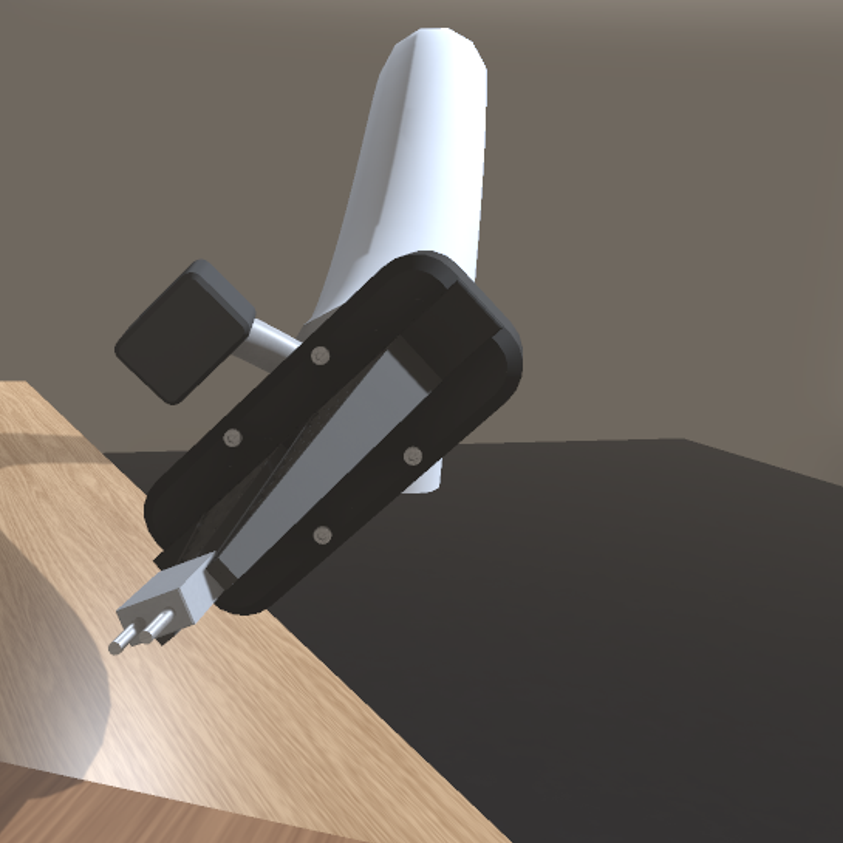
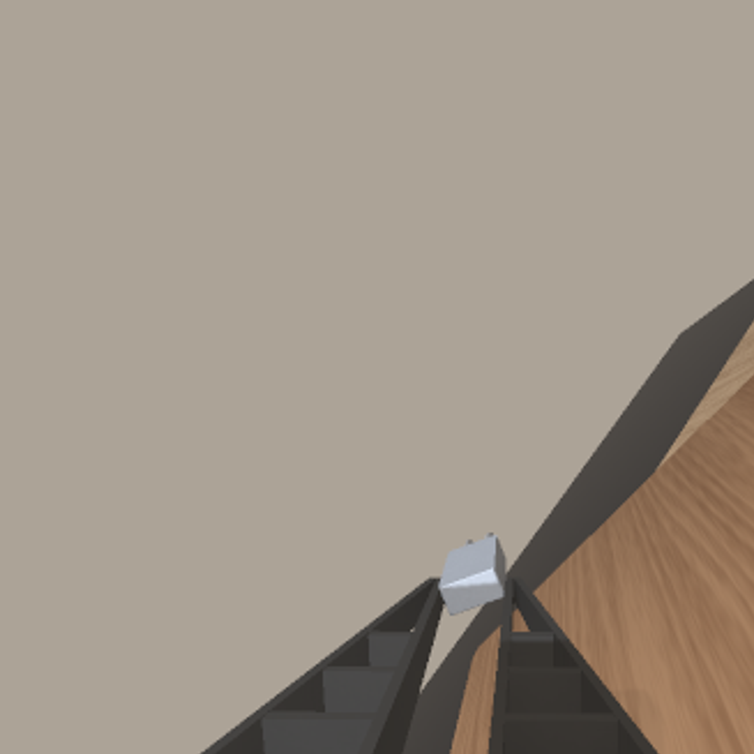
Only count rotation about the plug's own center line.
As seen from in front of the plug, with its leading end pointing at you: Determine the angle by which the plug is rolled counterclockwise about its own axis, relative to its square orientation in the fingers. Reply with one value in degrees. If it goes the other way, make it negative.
-20
